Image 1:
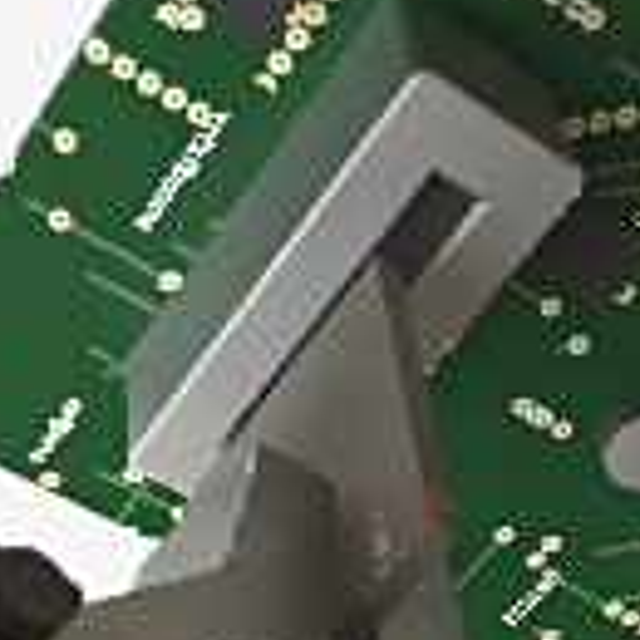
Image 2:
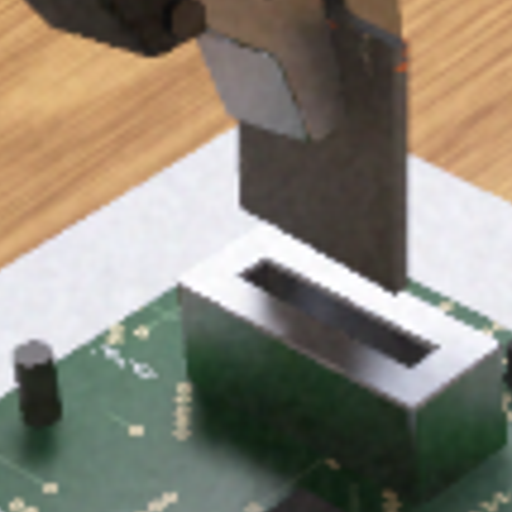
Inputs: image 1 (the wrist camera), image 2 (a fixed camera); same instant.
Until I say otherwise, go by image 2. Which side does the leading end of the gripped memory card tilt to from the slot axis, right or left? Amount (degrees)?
4 deg left
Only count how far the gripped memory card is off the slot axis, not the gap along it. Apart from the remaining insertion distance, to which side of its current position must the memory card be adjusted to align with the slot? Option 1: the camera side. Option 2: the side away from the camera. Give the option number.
1
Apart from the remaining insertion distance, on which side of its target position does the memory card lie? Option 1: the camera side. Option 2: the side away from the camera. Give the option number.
2
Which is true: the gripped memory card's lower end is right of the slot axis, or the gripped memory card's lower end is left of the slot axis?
Left
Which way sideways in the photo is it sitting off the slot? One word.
left
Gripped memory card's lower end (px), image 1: [285, 394]
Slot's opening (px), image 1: [347, 330]
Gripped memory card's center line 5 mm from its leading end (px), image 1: [289, 431]
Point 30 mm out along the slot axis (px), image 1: [399, 598]
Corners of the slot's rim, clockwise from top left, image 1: [435, 175], [480, 204], [268, 469], [224, 447]
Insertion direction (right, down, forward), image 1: [-0.09, -0.67, 0.73]
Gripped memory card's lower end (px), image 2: [322, 249]
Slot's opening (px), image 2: [336, 310]
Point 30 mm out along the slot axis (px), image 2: [314, 83]
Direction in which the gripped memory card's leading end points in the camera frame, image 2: [-0.07, 0.80, 0.59]
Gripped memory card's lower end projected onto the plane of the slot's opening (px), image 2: [326, 283]
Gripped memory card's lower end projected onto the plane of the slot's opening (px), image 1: [279, 358]
